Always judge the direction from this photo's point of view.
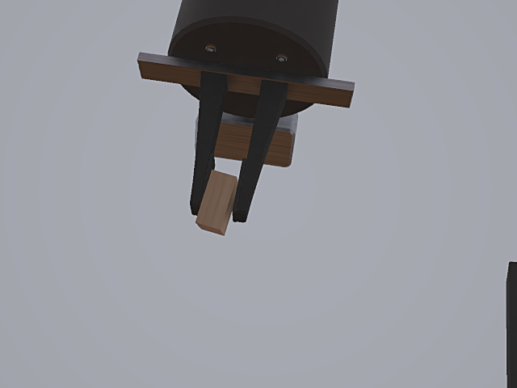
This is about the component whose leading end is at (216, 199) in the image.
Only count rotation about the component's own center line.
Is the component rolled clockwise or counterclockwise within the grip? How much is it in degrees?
Clockwise, 8°
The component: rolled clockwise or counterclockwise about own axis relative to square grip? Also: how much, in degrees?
Clockwise, 8°
